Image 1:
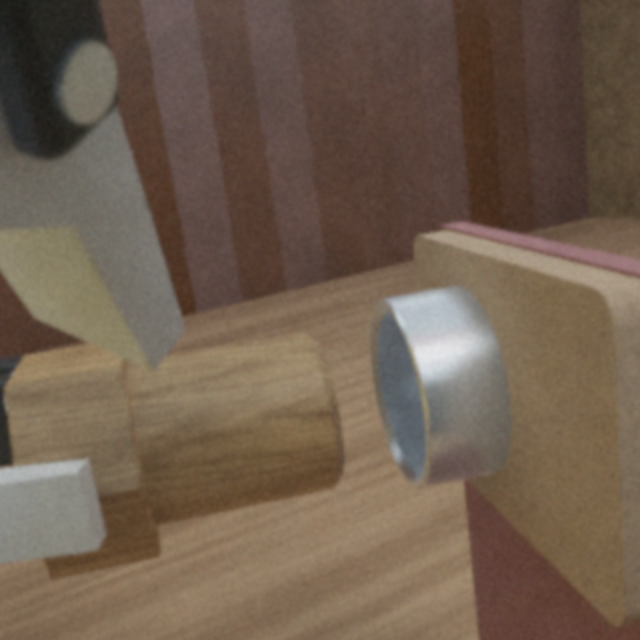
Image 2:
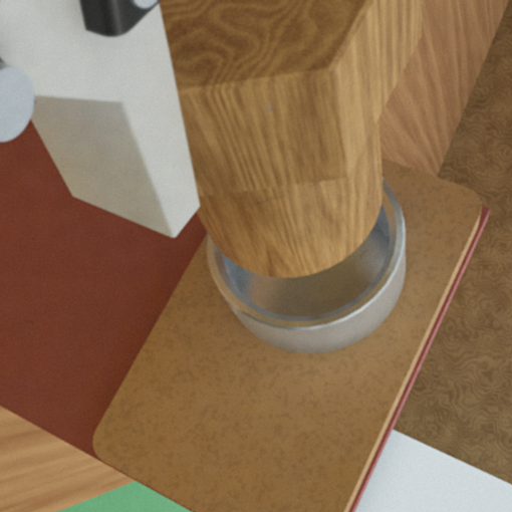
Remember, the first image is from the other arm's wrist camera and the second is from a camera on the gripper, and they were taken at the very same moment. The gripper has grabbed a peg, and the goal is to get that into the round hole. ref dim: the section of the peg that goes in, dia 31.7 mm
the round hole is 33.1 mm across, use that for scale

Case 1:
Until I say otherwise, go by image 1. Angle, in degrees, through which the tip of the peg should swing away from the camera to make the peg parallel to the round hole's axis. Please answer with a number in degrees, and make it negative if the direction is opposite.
0
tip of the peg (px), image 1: (326, 408)
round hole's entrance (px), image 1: (395, 394)
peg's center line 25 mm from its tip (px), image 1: (201, 432)
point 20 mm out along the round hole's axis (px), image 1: (299, 413)
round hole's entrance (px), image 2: (303, 233)
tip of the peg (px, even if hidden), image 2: (292, 198)
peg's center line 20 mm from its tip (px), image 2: (273, 135)
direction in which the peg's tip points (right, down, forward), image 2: [0.17, 0.36, 0.92]
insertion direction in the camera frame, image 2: [0.17, 0.36, 0.92]
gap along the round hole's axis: 0.014 m
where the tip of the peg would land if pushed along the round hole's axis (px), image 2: (303, 233)
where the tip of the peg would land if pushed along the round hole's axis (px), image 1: (395, 394)
